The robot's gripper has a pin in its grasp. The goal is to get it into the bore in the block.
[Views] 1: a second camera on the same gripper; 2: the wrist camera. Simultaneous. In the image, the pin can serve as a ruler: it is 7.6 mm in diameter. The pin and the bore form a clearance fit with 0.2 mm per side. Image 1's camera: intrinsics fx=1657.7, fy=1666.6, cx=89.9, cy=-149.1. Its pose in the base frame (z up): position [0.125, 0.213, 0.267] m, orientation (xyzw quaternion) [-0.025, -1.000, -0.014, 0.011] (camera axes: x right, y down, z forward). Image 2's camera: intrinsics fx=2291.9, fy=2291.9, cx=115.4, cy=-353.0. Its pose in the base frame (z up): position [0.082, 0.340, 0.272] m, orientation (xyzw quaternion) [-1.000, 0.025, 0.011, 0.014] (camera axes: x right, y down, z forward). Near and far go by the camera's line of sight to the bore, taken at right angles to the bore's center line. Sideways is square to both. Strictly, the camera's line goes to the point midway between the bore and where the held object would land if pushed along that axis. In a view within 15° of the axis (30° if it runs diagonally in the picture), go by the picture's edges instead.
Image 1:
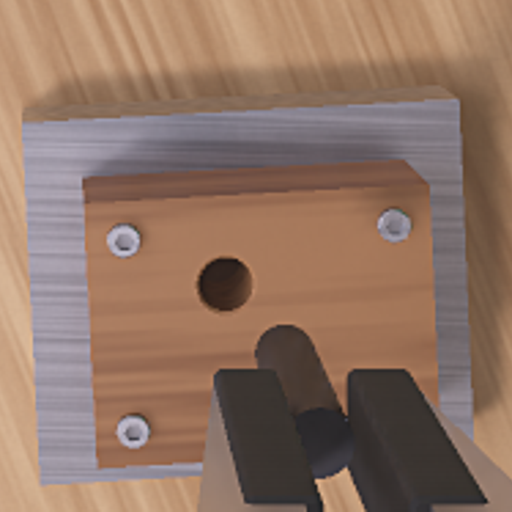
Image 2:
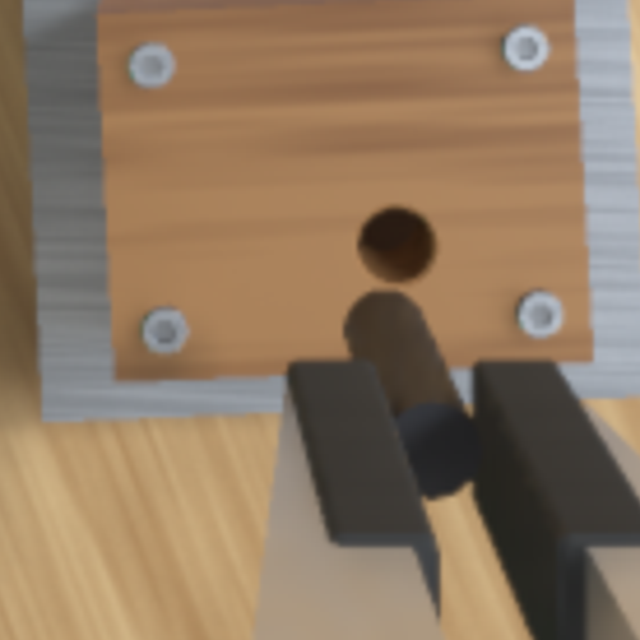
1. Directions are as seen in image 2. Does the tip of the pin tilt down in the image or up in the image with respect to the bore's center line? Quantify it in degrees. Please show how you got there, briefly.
Tip at [384, 330]
30 mm back along its center line: [430, 445]
If it were straight, that would be at [421, 434]
The difference has a component of 11.0 px down in the image
At about 12.97 px/mm, that's 11.0 / 12.97 = 0.8 mm
Its rear end leans asin(0.8 / 30) = 2° that way, so its tip points up in the image
Answer: 2° up

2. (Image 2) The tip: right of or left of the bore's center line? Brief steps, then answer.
Tip at [384, 330], bore at [395, 246]
Gap along the axis ≈ 31.4 mm
Pushed straight in, it lands at [356, 249]
Its miss has a component of 38.9 px left
Scale that way ≈ 9.58 px/mm
Offset = 38.9 / 9.58 = 4.1 mm
Answer: left

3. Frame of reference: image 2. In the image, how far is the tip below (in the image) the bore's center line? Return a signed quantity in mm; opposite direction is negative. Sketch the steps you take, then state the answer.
Tip at [384, 330], bore at [395, 246]
Gap along the axis ≈ 31.4 mm
Pushed straight in, it lands at [356, 249]
Its miss has a component of 3.3 px down in the image
Scale that way ≈ 9.63 px/mm
Offset = 3.3 / 9.63 = 0.3 mm
Answer: 0.3
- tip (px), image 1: [285, 354]
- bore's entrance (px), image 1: [226, 284]
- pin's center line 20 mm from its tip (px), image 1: [305, 407]
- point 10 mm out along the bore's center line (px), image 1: [234, 305]
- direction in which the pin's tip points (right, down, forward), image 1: [0.00, 0.00, 1.00]
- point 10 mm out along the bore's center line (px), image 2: [405, 269]
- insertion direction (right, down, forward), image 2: [0.02, 0.03, 1.00]
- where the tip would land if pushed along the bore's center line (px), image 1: [254, 282]

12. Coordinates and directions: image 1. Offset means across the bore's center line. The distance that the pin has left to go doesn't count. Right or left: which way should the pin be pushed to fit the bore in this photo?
It should be pushed to the left.

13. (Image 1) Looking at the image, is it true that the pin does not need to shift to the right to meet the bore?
Yes
